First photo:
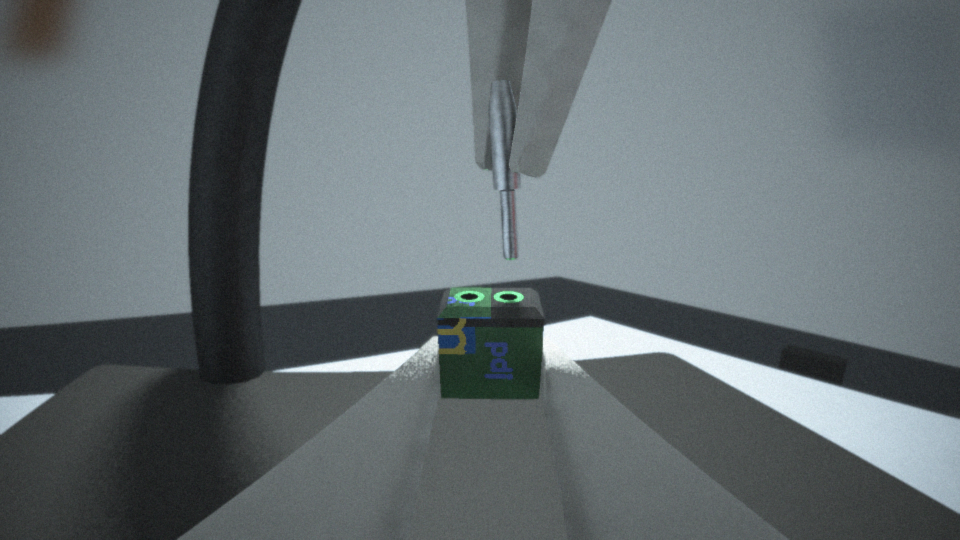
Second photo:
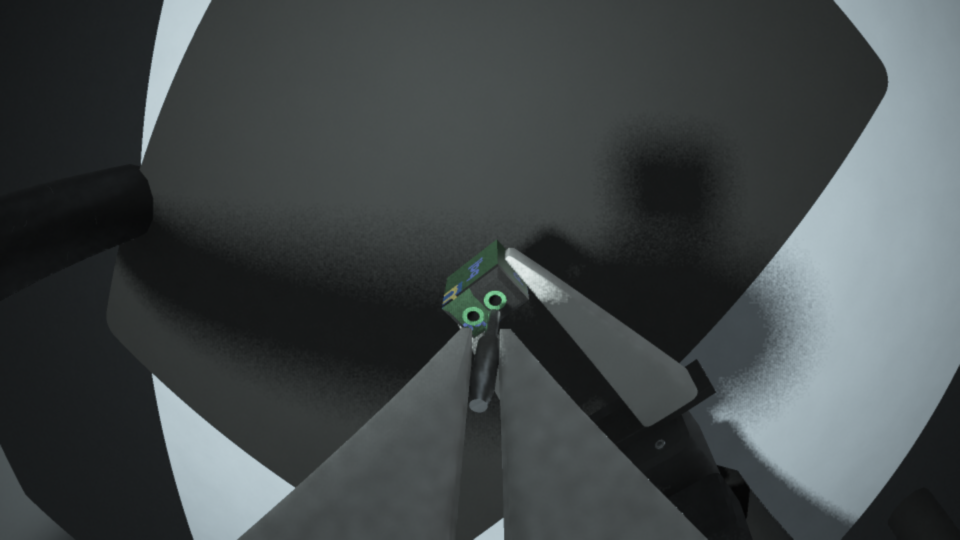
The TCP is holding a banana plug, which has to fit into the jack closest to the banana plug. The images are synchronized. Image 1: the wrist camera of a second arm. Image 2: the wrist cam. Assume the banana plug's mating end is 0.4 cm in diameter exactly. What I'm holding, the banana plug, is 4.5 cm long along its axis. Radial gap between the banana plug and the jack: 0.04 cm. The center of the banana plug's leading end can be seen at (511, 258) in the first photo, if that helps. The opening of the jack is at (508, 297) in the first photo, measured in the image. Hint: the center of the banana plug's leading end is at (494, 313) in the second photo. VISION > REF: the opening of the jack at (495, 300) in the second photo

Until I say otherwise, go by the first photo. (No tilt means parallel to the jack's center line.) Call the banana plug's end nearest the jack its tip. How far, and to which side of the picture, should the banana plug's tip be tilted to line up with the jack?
4° to the left
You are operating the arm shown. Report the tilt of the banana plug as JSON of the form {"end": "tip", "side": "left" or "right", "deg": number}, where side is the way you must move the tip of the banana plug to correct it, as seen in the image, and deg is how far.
{"end": "tip", "side": "left", "deg": 4}
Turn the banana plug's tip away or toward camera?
away
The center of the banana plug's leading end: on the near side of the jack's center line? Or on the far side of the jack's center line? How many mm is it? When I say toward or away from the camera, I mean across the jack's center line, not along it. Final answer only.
far side, 1.0 mm
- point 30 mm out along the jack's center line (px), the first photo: (510, 182)
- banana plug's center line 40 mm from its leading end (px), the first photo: (501, 100)
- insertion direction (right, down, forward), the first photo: [0.00, 0.95, 0.32]
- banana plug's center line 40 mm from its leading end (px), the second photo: (480, 393)
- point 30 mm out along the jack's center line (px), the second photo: (496, 351)
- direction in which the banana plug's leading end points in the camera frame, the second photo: [0.12, -0.43, 0.89]
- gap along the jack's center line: 10.2 mm
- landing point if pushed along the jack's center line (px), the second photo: (494, 297)
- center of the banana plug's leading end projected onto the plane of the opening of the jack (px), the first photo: (510, 295)
